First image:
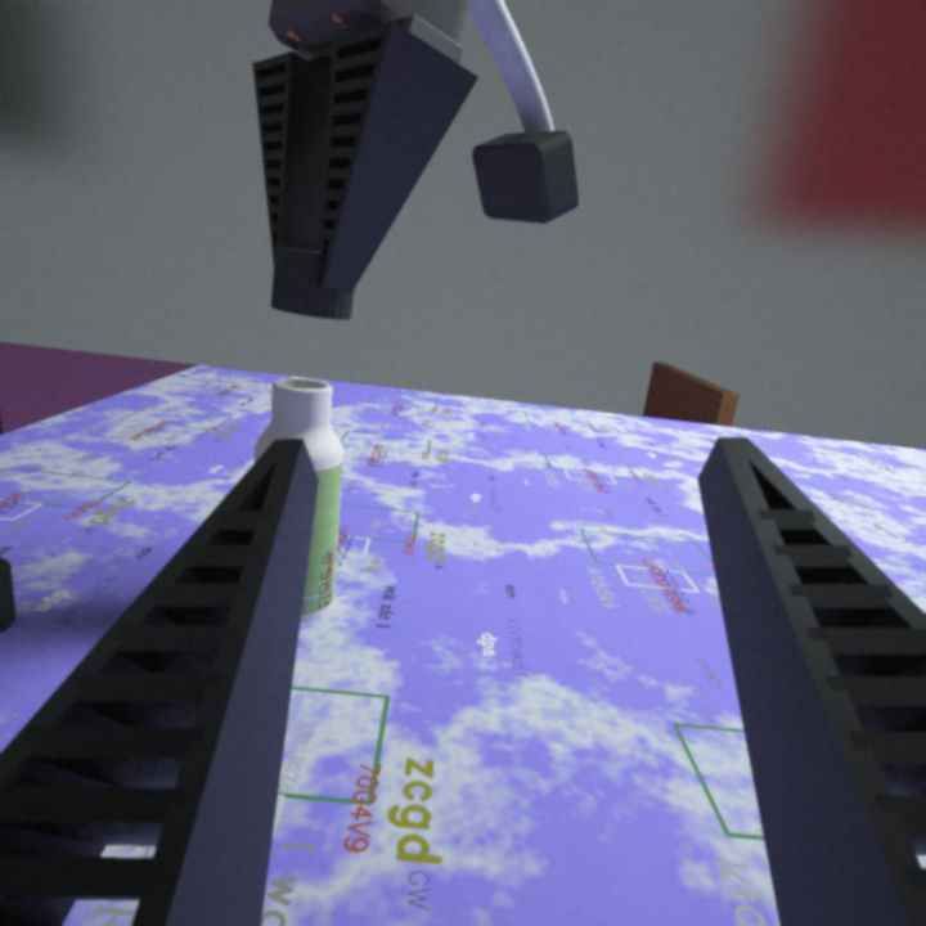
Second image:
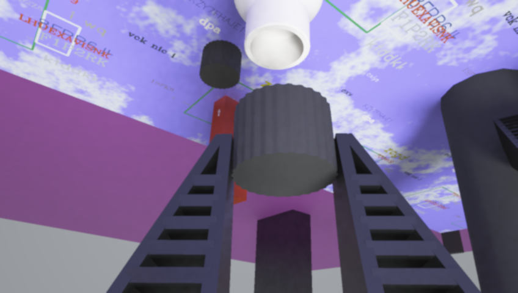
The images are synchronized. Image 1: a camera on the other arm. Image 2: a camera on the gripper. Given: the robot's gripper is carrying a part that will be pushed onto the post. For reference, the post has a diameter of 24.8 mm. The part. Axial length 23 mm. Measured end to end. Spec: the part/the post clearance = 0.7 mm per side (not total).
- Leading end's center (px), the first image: [311, 312]
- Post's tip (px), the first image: [302, 384]
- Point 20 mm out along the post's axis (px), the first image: [304, 336]
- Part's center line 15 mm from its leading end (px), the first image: [315, 274]
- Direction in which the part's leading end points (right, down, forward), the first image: [-0.17, 0.94, 0.29]
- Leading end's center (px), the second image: [282, 114]
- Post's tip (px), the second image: [276, 48]
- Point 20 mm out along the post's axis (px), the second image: [275, 91]
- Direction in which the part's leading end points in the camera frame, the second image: [0.01, -0.87, 0.49]
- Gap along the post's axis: 3.00 cm
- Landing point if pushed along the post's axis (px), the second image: [283, 46]
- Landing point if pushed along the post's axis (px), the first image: [307, 385]

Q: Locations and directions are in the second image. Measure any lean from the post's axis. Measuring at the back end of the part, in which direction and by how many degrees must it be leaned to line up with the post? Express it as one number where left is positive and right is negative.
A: +2°

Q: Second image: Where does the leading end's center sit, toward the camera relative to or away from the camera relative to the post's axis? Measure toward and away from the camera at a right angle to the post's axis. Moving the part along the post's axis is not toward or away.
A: Toward

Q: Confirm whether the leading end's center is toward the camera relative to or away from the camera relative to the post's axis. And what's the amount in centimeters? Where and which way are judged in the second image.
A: 0.12 cm toward

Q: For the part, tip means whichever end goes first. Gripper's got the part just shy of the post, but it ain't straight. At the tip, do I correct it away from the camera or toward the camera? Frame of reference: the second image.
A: Toward

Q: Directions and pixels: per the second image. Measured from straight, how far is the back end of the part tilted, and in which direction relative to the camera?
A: 2°, toward the camera

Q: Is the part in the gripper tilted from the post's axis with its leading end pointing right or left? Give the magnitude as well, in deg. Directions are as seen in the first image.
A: 3° left

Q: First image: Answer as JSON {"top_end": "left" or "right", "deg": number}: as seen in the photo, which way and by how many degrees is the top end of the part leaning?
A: {"top_end": "right", "deg": 3}
